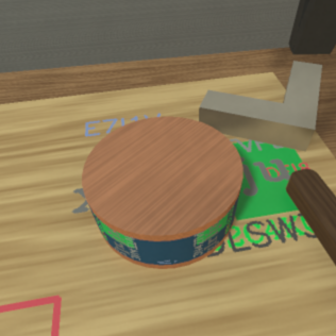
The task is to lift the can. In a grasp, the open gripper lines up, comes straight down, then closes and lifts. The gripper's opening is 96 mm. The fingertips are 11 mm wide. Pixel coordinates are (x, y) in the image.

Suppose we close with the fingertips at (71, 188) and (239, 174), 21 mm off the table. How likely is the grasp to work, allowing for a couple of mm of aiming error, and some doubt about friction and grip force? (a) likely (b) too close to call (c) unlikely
b
